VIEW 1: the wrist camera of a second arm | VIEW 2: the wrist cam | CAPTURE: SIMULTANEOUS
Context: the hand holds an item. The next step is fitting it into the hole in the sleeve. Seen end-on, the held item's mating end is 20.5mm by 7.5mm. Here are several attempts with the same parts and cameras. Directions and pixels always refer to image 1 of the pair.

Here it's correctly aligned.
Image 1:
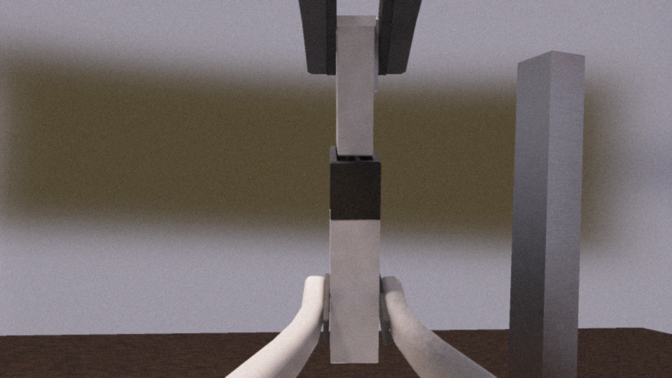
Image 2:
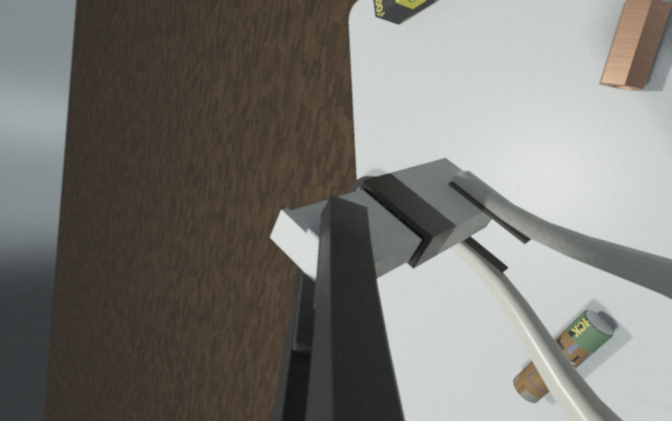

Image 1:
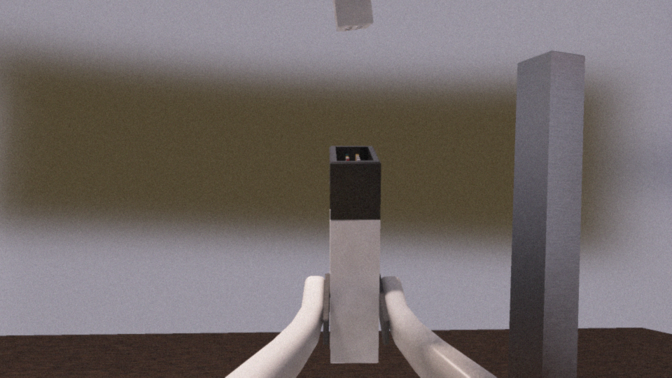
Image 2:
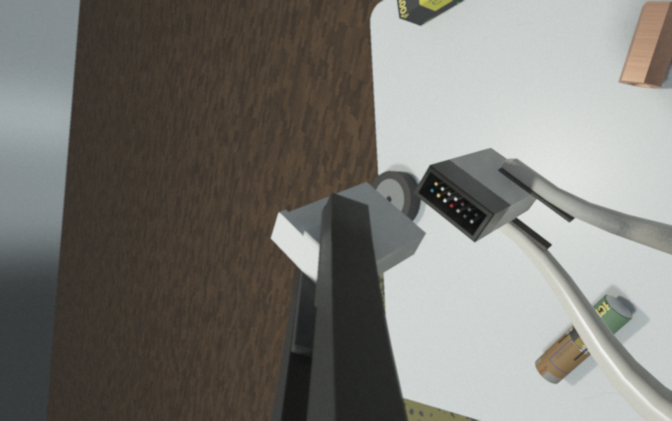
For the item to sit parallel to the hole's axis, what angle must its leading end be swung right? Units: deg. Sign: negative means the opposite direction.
-7
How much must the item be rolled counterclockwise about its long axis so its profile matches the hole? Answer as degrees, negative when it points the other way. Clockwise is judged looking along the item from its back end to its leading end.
0
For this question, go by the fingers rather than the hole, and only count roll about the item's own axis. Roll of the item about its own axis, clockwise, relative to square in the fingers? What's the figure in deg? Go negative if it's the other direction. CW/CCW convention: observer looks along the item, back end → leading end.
0
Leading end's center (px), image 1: (353, 28)
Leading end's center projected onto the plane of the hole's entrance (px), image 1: (353, 151)

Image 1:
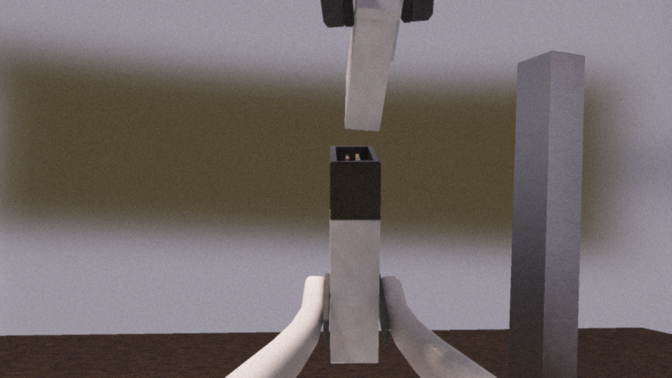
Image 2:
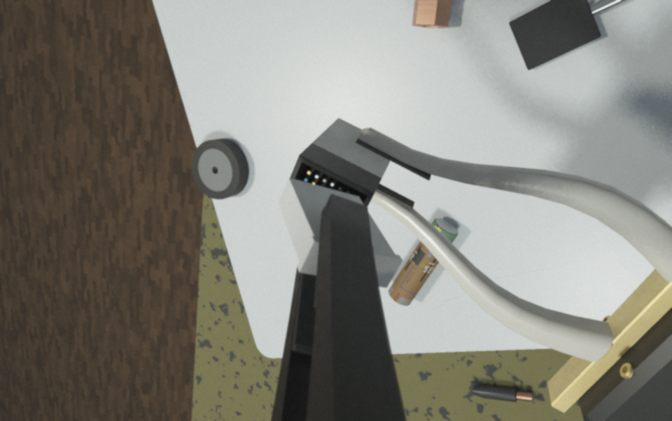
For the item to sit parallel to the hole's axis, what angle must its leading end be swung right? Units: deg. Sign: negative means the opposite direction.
6
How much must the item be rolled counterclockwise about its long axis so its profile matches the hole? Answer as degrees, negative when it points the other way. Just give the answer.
1
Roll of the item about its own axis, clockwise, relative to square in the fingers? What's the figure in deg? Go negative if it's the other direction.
4
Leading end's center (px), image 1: (361, 102)
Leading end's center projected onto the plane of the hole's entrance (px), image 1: (361, 152)

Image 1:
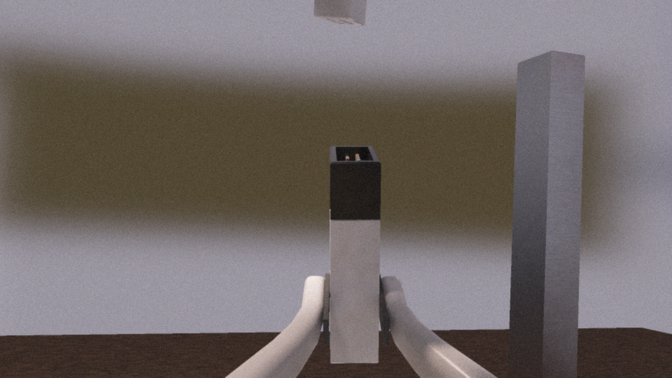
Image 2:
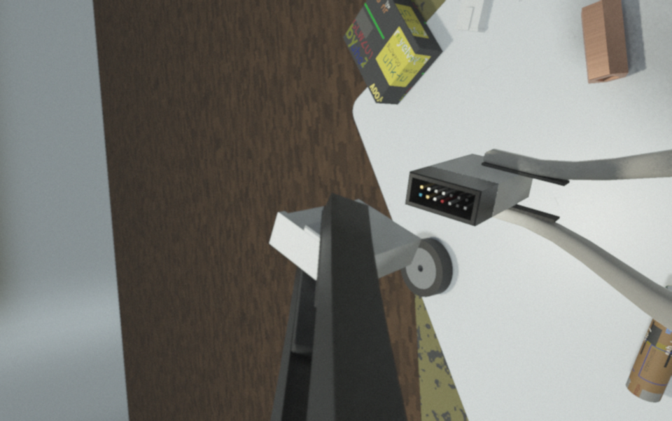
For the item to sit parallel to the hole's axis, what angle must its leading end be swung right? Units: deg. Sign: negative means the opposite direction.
4
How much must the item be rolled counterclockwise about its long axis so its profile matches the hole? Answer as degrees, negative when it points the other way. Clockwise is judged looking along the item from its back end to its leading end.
12
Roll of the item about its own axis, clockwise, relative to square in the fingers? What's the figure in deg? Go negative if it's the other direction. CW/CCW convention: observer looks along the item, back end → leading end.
-10
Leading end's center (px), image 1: (340, 21)
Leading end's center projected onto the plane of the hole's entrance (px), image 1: (340, 153)

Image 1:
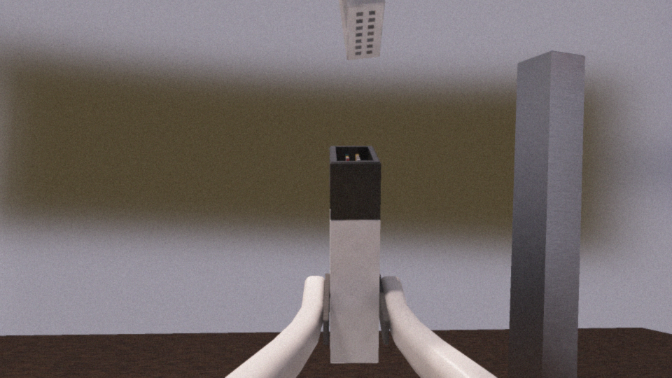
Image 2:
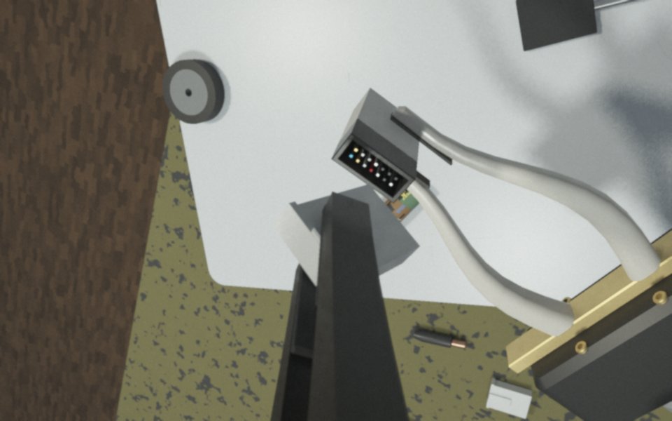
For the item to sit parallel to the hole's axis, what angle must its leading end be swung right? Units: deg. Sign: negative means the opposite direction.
-8
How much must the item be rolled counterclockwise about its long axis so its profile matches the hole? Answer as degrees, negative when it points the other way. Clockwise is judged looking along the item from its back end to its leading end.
0
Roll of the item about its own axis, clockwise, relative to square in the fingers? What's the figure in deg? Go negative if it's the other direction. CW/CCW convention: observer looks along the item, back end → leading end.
12
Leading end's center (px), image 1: (364, 34)
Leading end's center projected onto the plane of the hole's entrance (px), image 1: (363, 157)

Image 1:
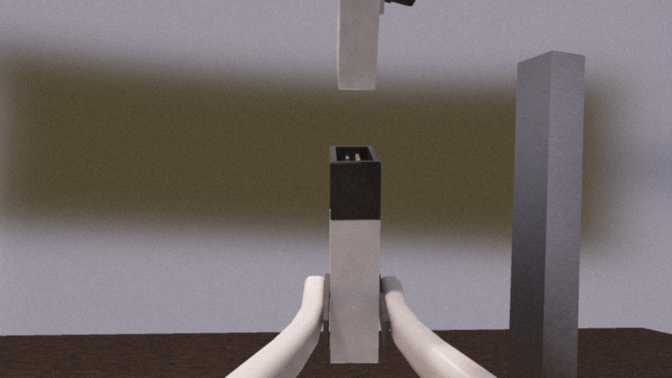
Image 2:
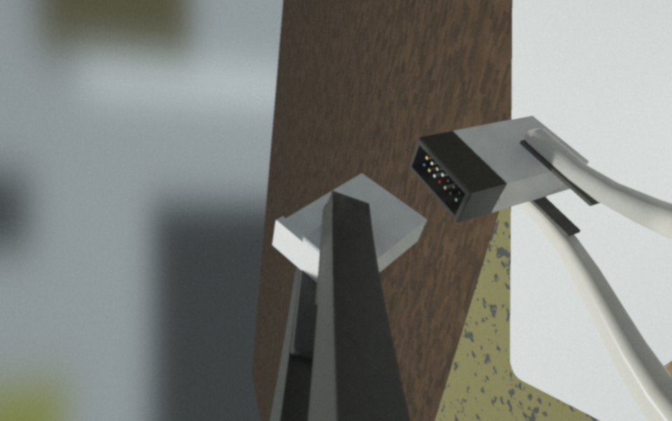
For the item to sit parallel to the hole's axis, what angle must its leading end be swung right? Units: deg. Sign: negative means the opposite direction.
2
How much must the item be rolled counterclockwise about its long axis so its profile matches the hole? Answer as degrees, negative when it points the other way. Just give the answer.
0
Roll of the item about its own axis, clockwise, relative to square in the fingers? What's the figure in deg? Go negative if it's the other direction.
-3
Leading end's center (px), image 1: (354, 71)
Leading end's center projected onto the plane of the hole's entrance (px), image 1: (354, 156)
